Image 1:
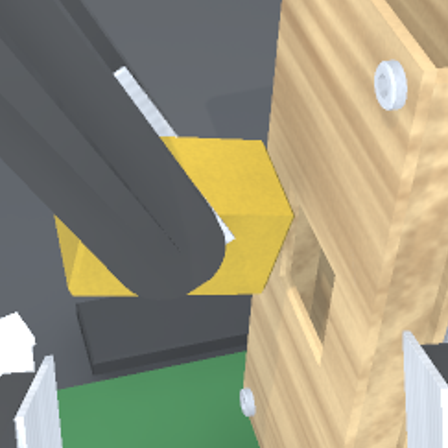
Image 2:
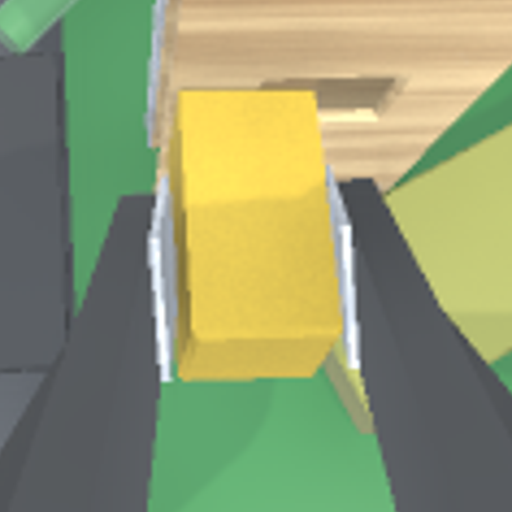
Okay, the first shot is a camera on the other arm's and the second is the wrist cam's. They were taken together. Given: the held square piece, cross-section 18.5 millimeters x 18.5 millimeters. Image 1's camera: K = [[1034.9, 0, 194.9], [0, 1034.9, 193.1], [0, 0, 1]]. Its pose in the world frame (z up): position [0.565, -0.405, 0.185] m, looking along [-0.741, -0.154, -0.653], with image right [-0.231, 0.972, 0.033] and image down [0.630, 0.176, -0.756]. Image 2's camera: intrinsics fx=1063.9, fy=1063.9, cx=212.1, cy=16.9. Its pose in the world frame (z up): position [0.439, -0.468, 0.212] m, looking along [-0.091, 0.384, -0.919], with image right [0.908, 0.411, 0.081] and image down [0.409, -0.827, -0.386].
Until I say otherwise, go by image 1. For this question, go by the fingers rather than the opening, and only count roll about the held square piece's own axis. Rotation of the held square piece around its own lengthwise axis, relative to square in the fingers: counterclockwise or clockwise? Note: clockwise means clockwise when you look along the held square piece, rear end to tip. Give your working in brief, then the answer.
Across its tip, its midline runs from (252, 251) to (280, 180)
Square in the fingers, that would run from (254, 257) to (277, 175)
So it's rolled about 10° clockwise
=> Clockwise
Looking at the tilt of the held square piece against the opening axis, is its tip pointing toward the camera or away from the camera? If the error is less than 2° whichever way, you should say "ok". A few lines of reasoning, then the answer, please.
If it were straight, the held square piece would be seen about 74° from end-on
It's seen about 67° from end-on
Its rear end leans 74 - 67 = 7° toward the camera, so its tip points away from the camera
=> Away
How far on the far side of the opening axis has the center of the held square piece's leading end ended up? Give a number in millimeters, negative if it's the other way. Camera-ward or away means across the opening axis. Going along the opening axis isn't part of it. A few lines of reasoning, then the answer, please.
Image 1: tip at (265, 217), opening at (304, 275)
Image 2: tip at (237, 118), opening at (324, 101)
Let g be the gap along the axis, d the offset away from image 1's camera, and s the offset downward in image 1
s ≈ -10.7 mm
In image 1 it looks 4.9 mm out along the axis: 0.95 g + 0.3 d + 0.01 s = 4.9
In image 2 it looks -12.6 mm across the axis (right is positive): -0.83 d + 0.55 s = -12.6
Solving: g = 2.7 mm, d = 8.1 mm
=> 8.1
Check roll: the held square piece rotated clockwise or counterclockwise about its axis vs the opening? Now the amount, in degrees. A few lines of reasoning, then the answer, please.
Across its tip, its midline runs from (252, 251) to (280, 180)
Matched to the opening, that would run from (253, 253) to (279, 178)
So it's rolled about 3° clockwise
=> 3° clockwise
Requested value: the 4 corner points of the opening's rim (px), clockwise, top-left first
(291, 191), (332, 275), (318, 360), (281, 276)
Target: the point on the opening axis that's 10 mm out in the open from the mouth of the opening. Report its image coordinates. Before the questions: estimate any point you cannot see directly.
(246, 285)
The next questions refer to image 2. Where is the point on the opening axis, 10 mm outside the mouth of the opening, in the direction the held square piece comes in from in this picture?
(331, 168)
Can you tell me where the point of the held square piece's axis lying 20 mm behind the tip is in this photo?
(249, 252)
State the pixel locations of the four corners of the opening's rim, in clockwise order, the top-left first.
(266, 81), (406, 77), (375, 119), (250, 123)
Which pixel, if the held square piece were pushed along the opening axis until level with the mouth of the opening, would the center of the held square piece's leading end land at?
(236, 100)
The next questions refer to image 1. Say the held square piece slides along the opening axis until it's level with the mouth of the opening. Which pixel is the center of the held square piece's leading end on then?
(280, 214)
